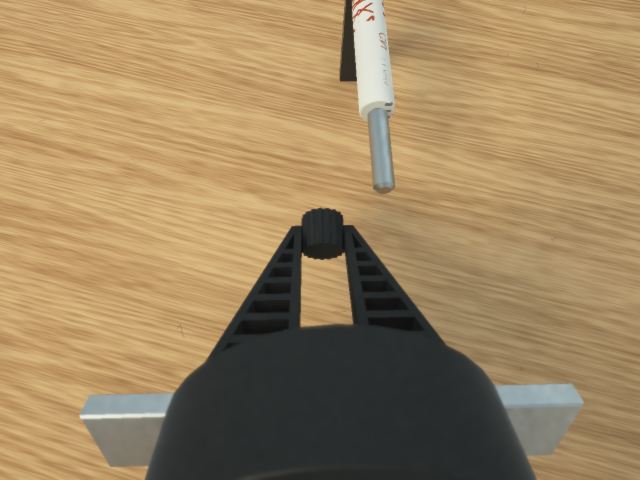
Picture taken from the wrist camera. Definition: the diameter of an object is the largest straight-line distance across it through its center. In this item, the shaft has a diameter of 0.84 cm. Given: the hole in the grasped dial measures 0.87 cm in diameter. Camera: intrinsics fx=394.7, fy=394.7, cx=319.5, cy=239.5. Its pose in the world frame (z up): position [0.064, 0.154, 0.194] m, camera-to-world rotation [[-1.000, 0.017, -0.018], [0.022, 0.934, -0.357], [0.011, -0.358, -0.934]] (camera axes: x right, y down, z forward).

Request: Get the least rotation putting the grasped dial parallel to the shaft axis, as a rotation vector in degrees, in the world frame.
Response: [-4, 0, 0]
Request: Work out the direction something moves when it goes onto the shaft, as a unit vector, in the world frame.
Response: [0.00, -1.00, 0.00]
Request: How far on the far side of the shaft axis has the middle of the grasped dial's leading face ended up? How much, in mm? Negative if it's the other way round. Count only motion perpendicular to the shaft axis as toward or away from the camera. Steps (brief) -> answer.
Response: Leading end at (322, 217), shaft at (384, 190)
Gap along the axis ≈ 1.6 mm
Pushed straight on, it lands at (322, 214)
Its miss has a component of 19.9 px away from the camera
Scale that way ≈ 1.09 px/mm
Offset = 19.9 / 1.09 = 18.3 mm
Answer: +18.3
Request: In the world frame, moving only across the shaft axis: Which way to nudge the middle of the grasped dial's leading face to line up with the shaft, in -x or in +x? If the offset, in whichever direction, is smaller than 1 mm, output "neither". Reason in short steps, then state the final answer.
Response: Move right ≈ 25.4 mm, along [-0.99, 0.00, 0.11]
Move away from the camera ≈ -18.2 mm, along [-0.11, 0.00, -0.99]
x: 25.4 × -0.99 + -18.2 × -0.11 = -23.1 mm
Answer: -x
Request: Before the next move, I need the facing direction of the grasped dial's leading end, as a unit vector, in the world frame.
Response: [0.00, -1.00, -0.07]
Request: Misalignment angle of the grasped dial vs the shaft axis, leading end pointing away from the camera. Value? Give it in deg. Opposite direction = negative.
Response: +4
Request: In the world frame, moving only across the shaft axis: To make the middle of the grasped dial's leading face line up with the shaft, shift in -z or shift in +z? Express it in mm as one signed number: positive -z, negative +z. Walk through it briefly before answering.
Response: Move right ≈ 25.4 mm, along [-0.99, 0.00, 0.11]
Move away from the camera ≈ -18.2 mm, along [-0.11, 0.00, -0.99]
z: 25.4 × 0.11 + -18.2 × -0.99 = 20.8 mm
Answer: -20.8
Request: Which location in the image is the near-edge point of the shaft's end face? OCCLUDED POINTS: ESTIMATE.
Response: (384, 187)
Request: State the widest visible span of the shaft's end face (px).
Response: 15
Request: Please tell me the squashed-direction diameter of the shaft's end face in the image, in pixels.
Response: 7
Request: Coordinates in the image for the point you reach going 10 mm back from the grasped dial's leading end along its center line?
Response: (323, 239)
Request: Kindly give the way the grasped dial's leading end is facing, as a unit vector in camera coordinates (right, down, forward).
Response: [-0.02, -0.91, 0.42]
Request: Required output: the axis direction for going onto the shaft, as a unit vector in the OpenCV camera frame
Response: [-0.02, -0.93, 0.36]
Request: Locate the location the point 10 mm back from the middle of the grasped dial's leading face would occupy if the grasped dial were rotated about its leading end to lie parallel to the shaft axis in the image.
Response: (323, 239)
